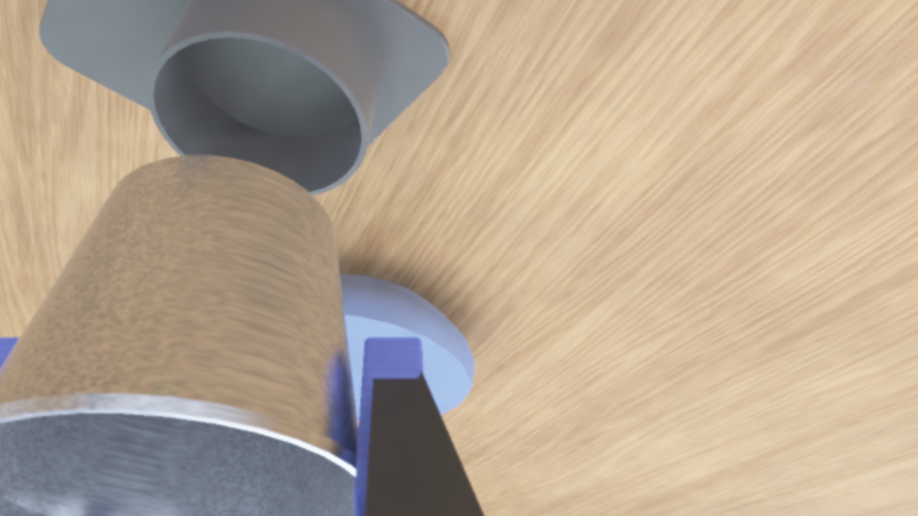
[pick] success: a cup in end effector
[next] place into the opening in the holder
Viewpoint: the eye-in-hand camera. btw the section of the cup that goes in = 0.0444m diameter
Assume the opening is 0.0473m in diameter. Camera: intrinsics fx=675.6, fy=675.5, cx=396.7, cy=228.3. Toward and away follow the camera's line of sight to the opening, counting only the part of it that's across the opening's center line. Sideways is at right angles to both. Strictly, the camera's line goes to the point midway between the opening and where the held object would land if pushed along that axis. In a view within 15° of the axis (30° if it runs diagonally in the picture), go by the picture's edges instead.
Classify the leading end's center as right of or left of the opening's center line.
right
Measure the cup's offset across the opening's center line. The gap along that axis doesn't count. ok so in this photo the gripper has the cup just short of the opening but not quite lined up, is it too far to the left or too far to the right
too far to the right
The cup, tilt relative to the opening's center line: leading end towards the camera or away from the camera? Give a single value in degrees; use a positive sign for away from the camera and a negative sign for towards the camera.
4
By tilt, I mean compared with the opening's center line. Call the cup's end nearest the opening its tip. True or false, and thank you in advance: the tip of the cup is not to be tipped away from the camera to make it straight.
True
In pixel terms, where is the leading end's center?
(223, 235)
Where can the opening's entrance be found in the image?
(258, 125)
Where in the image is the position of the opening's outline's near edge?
(285, 49)
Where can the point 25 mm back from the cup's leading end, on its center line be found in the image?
(200, 346)
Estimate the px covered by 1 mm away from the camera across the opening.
3.0
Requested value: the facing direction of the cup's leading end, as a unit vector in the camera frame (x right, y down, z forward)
[0.00, -0.77, 0.64]
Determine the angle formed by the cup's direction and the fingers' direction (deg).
23
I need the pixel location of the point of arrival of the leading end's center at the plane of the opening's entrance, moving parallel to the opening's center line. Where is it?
(262, 127)
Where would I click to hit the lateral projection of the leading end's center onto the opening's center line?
(219, 233)
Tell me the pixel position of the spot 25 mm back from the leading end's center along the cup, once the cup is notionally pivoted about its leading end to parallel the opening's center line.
(183, 347)
